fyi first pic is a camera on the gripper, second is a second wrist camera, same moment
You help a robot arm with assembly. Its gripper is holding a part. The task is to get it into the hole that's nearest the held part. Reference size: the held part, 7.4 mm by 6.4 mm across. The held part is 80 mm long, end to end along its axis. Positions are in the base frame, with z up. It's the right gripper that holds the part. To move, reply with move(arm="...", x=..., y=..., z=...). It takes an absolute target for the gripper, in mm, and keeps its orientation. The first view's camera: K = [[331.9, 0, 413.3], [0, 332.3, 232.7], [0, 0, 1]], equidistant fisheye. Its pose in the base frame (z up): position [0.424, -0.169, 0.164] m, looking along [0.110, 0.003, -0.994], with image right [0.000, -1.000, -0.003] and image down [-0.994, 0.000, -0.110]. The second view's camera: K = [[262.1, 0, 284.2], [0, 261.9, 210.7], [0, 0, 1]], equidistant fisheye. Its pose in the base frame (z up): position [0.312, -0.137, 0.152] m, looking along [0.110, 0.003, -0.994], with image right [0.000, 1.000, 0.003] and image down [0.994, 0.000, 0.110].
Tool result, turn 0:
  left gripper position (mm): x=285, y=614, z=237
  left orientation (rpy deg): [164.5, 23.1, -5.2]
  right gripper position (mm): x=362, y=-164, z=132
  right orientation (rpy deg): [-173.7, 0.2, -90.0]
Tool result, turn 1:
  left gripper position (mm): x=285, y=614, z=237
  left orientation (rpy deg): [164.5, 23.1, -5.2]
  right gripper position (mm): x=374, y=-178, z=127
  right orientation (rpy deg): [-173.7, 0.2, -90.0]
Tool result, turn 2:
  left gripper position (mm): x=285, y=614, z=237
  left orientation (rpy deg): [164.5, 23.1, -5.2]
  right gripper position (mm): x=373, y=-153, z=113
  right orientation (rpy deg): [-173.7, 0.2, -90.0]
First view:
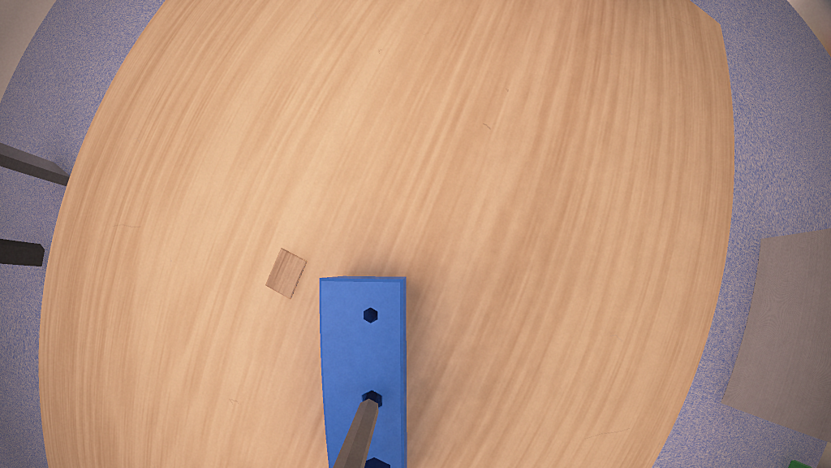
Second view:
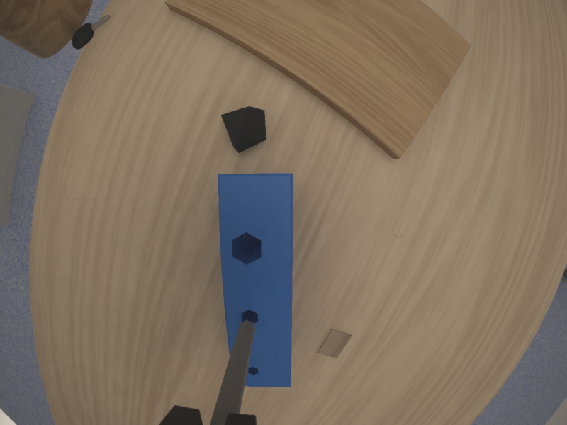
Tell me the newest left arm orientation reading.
[164.5, 23.1, -5.2]

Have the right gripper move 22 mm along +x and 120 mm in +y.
move(arm="right", x=395, y=-33, z=113)

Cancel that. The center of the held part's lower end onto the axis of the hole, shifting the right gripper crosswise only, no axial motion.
move(arm="right", x=373, y=-153, z=113)
